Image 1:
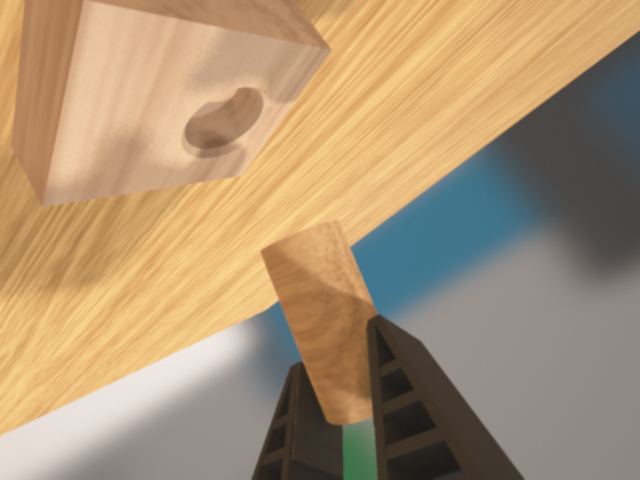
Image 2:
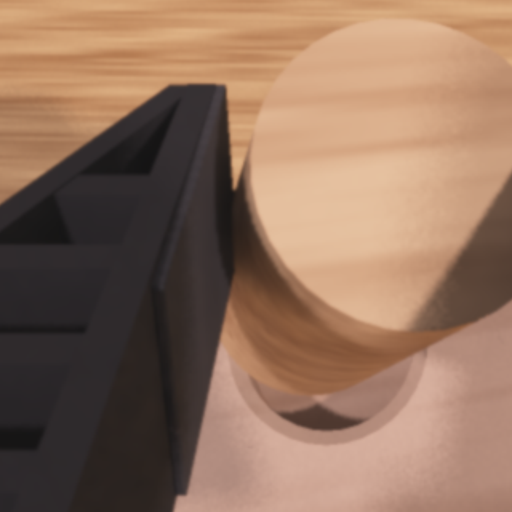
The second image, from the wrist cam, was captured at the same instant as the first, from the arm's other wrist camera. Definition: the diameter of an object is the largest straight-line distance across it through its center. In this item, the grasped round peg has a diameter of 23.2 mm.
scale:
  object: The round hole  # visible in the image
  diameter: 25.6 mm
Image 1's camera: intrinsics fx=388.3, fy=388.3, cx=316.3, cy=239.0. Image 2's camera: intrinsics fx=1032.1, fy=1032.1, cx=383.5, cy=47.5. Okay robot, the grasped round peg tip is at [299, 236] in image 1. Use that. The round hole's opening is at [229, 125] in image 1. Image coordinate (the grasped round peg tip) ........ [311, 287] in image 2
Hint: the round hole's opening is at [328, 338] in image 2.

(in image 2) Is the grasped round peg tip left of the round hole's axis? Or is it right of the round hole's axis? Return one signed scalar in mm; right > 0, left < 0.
0
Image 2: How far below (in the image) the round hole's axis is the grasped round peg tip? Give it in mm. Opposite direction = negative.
0
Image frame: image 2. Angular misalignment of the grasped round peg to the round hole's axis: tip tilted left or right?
Left
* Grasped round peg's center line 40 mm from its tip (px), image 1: [355, 374]
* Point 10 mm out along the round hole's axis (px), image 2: [324, 327]
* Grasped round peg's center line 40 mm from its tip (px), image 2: [390, 193]
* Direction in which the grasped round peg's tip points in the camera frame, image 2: [-0.22, 0.39, 0.89]
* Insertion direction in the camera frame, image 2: [0.00, 0.40, 0.92]
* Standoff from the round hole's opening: 39 mm
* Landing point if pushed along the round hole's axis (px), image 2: [328, 338]
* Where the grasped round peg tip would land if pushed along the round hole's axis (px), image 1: [228, 125]
